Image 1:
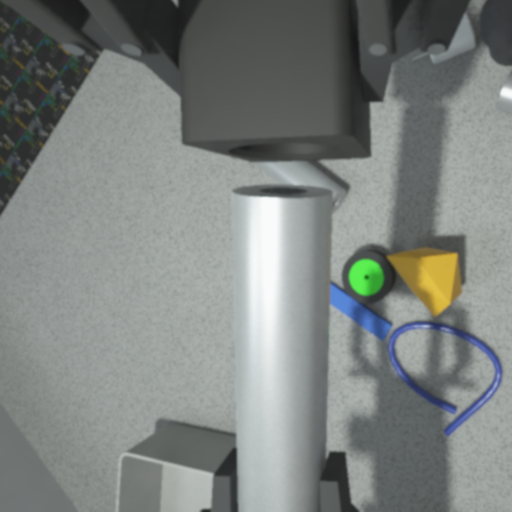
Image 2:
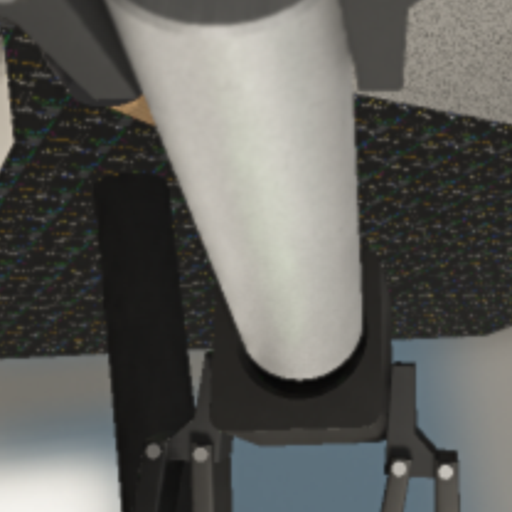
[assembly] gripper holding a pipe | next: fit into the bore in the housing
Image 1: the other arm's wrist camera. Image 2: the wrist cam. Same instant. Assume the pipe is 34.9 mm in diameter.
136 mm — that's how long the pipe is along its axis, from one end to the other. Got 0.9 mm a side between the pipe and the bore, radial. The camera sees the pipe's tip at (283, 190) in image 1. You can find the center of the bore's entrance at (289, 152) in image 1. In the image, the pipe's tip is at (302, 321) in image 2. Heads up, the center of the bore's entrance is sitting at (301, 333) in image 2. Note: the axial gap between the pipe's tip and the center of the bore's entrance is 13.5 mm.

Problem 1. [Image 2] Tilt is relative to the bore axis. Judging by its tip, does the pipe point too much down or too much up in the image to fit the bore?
down

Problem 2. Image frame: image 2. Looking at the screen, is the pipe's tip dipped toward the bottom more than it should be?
Yes

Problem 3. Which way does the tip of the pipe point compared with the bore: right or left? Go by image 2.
Left

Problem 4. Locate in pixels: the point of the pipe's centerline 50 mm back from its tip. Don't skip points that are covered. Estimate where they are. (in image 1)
(283, 321)

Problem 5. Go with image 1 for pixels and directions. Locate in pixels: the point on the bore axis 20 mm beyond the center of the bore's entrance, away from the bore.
(290, 208)

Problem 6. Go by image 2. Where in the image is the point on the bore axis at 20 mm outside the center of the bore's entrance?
(289, 317)

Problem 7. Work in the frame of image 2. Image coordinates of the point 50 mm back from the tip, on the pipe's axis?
(284, 238)

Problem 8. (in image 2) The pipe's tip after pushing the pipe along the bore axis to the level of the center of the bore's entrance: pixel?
(309, 332)

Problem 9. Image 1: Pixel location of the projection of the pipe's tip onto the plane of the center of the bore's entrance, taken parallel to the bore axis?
(282, 152)

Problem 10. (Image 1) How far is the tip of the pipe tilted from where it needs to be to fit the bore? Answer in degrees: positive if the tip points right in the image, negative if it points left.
+2°

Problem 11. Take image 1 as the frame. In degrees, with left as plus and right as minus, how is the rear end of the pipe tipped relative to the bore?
+2°
